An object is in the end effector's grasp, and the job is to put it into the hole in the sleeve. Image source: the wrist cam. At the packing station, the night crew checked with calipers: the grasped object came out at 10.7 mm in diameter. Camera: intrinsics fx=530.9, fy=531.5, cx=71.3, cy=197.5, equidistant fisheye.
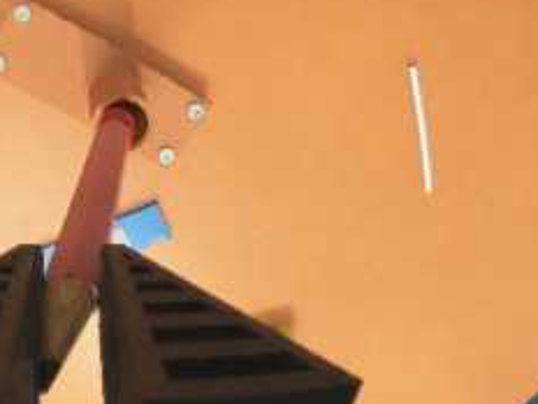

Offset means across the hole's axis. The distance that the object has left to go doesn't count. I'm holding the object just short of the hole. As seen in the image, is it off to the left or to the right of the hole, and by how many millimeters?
To the left, 1.9 mm

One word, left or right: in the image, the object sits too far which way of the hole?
left

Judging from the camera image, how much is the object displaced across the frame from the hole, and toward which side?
1.9 mm toward the left

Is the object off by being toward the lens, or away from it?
Toward the lens, 3.1 mm.

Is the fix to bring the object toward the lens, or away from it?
Away from the lens, 3.1 mm.

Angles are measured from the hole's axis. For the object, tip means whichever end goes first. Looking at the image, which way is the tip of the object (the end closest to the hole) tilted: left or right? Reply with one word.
right
